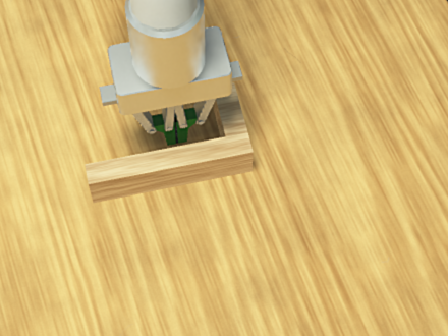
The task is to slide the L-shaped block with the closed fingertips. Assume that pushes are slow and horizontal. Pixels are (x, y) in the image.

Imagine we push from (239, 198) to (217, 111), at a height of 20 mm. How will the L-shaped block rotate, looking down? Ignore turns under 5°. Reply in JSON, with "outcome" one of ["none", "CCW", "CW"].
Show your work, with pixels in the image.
In the image, it goes mostly up.
The center of mass is at (186, 154).
The push's line passes right of the center of mass.
Pushing up, right of the center of mass, turns it counterclockwise.
Answer: {"outcome": "CCW"}
